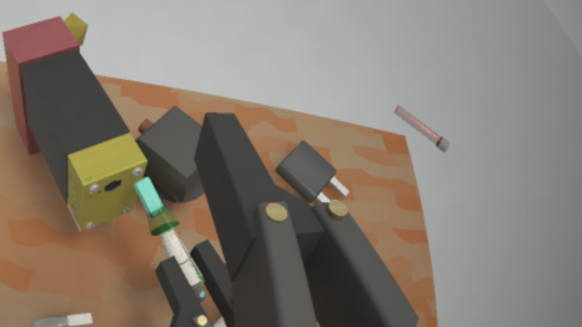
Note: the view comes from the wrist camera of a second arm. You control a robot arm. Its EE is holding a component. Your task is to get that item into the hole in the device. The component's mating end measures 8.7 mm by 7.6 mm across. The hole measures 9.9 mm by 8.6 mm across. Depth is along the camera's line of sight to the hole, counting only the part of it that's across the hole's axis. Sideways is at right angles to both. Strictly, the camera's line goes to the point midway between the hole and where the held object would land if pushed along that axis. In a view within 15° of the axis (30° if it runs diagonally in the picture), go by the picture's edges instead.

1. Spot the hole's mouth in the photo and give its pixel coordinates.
(112, 185)
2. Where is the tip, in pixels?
(140, 180)
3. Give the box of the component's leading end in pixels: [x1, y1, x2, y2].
[133, 177, 147, 184]
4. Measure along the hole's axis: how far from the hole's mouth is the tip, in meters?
0.004 m
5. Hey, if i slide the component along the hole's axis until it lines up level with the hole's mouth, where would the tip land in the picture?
(137, 174)
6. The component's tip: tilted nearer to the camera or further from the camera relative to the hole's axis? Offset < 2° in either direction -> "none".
Nearer
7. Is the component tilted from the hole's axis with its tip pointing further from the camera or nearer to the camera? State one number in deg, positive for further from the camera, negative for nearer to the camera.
-30
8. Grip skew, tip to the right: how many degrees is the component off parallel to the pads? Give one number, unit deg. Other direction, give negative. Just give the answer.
-8
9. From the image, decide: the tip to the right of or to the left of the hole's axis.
Right
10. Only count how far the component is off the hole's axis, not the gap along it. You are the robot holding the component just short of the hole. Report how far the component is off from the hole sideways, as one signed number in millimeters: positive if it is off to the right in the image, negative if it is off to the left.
+14 mm
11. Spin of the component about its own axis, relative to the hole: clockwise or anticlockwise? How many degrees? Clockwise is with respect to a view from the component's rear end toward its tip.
Hard to tell from this view: probably between 29° clockwise and 6° anticlockwise. A closer look or another angle would help.
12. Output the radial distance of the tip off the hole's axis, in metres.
0.014 m
